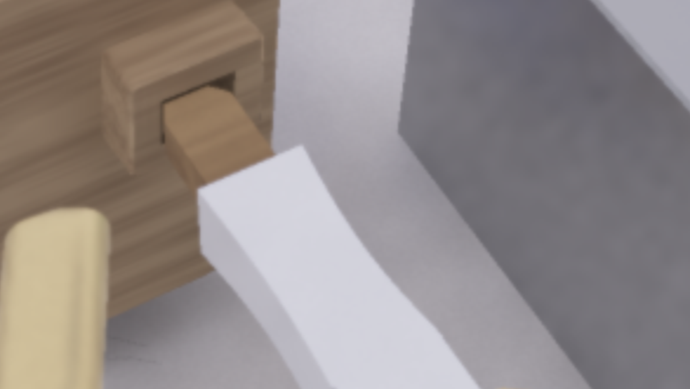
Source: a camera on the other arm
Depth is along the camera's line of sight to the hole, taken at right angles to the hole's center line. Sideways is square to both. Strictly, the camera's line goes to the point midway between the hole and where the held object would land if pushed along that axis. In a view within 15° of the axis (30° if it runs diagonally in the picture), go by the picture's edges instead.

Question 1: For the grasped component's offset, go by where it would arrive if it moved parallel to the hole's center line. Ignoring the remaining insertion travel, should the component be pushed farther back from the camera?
Yes.

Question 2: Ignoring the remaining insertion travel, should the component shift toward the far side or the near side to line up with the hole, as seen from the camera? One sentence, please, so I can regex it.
It should shift toward the far side.

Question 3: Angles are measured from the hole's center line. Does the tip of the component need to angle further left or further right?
Further left

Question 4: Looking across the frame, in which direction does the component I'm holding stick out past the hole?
To the left.

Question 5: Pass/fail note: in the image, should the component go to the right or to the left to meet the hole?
To the right

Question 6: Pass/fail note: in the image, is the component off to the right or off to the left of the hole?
Off to the left
